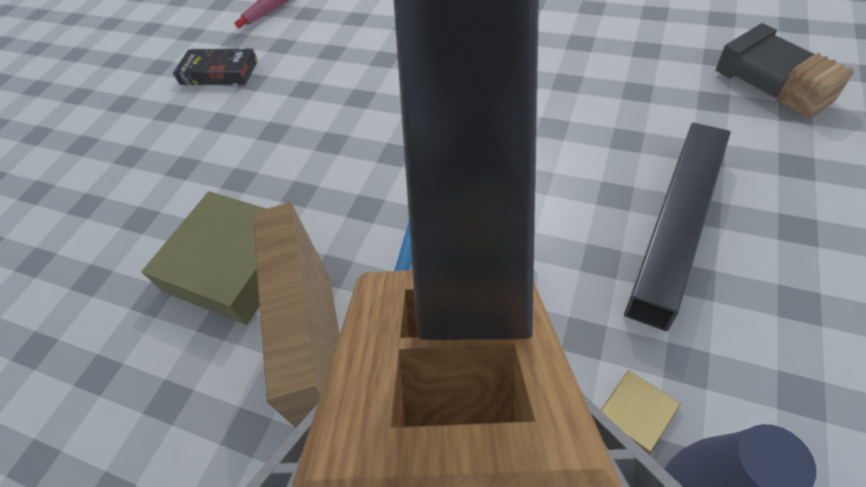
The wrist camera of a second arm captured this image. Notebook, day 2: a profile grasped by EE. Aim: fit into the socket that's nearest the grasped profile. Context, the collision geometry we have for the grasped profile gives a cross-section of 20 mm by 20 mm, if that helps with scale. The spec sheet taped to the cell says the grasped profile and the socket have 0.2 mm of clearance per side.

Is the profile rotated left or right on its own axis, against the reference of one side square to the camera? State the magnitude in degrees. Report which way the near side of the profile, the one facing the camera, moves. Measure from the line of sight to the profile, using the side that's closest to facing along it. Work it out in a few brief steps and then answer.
Across its tip, its midline runs from (421, 312) to (527, 310)
Square to the camera, that would run from (421, 312) to (527, 310)
So it's rolled about 0°
=> 0°
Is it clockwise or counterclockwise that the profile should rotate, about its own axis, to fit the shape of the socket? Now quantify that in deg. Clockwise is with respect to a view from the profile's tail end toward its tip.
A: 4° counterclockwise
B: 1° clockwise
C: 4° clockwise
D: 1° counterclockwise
A
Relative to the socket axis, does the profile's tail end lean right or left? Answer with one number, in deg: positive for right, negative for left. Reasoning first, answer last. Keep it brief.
Tip at (474, 311)
50 mm back along its center line: (466, 24)
If it were straight, that would be at (466, 24)
The difference has a component of 0.5 px right
At about 6.49 px/mm, that's 0.5 / 6.49 = 0.1 mm
Its tail end leans asin(0.1 / 50) = 0° that way
=> 0
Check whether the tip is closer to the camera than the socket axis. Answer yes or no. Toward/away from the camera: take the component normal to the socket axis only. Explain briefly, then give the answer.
Tip at (474, 311), socket at (453, 309)
Gap along the axis ≈ 2.5 mm
Pushed straight in, it lands at (474, 323)
Its miss has a component of 14.6 px closer to the camera
Scale that way ≈ 2.49 px/mm
Offset = 14.6 / 2.49 = 5.9 mm
=> yes
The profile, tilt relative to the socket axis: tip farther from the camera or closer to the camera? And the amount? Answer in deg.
0°
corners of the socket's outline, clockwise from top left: (405, 289), (498, 285), (511, 333), (399, 338)
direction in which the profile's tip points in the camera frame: [0.05, 0.93, 0.35]
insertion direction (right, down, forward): [0.05, 0.93, 0.35]
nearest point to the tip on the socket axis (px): (452, 298)
